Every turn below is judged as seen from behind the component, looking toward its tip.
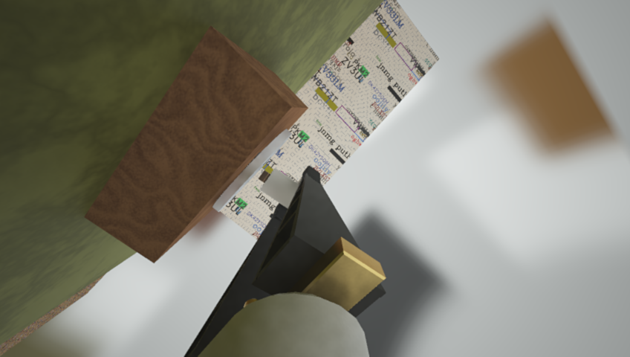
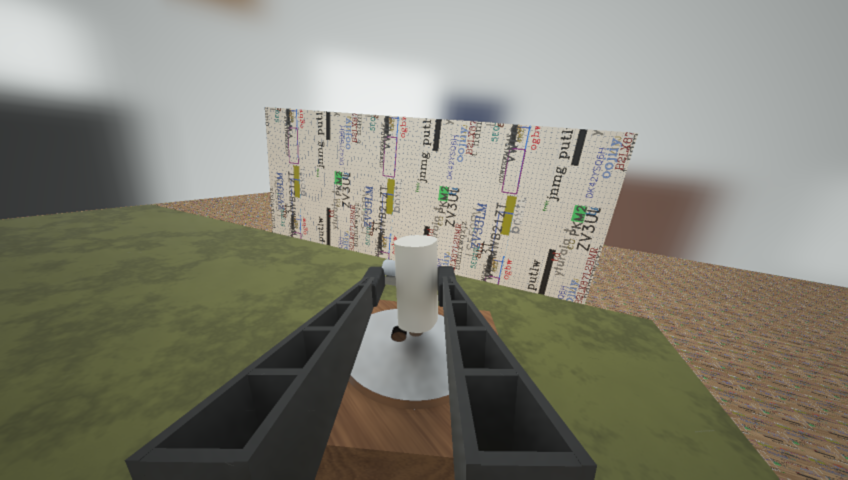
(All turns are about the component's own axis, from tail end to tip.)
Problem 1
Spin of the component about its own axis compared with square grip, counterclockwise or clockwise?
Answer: clockwise
